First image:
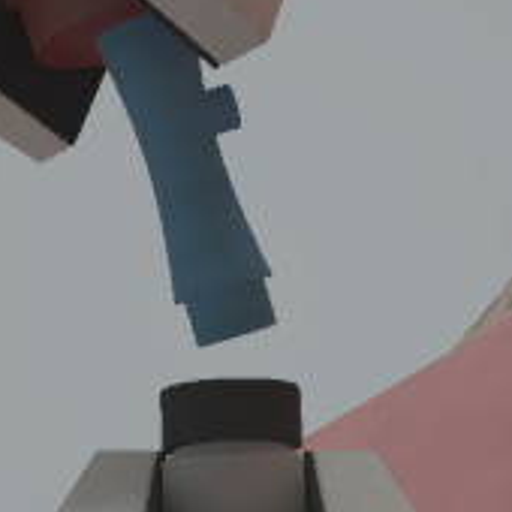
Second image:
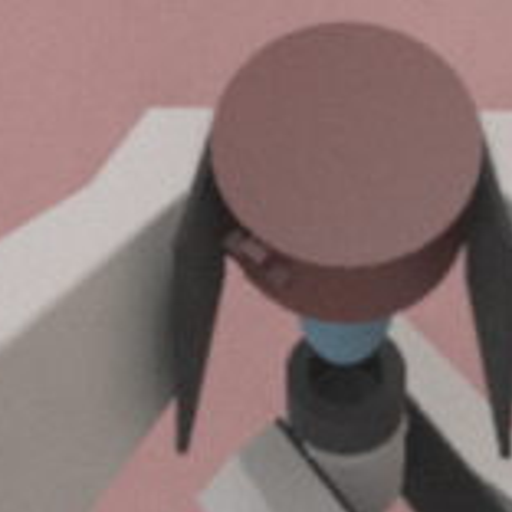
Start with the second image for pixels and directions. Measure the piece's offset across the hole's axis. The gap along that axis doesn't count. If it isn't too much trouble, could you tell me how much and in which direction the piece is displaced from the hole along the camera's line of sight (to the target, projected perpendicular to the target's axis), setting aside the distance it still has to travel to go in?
1.7 mm away from the camera
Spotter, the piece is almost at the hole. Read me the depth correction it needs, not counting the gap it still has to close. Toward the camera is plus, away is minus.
+1.7 mm
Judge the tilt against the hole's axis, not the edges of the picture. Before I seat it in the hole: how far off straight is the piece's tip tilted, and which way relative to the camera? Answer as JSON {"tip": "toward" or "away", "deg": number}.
{"tip": "away", "deg": 20}
